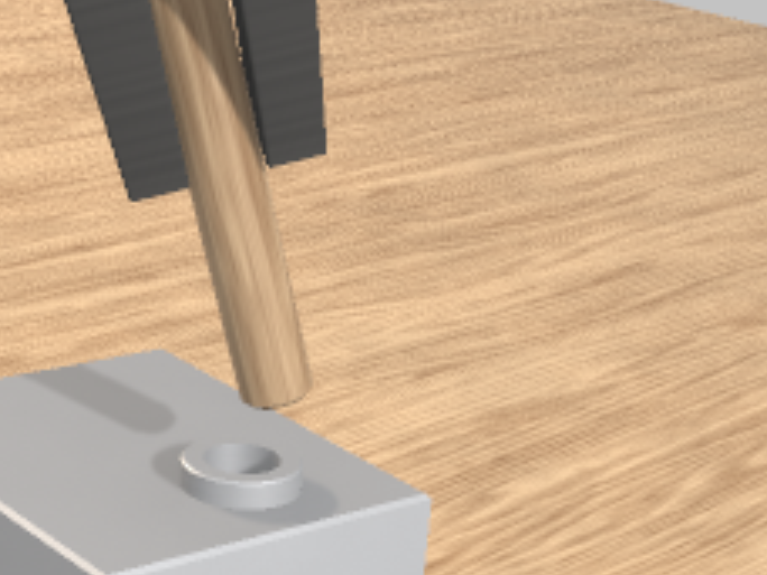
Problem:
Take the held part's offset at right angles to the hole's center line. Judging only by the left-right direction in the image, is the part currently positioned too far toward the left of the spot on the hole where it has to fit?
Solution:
No
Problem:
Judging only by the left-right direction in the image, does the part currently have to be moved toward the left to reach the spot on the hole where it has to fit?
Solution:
Yes
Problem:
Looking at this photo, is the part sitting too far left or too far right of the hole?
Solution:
It's sitting too far right.
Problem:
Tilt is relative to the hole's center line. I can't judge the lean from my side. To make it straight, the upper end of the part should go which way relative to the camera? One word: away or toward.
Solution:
away
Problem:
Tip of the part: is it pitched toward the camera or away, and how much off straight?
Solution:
Away, 5°
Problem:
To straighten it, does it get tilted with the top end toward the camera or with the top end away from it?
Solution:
Top away
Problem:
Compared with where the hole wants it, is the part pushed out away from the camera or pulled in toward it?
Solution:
Pulled in
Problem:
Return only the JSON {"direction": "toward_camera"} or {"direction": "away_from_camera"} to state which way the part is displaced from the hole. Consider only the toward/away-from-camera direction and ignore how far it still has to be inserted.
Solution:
{"direction": "toward_camera"}
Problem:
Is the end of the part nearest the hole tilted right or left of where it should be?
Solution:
right
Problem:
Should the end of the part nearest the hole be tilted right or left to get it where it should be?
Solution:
left
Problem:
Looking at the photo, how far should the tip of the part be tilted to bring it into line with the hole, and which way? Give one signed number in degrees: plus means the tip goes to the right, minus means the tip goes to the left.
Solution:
-15°
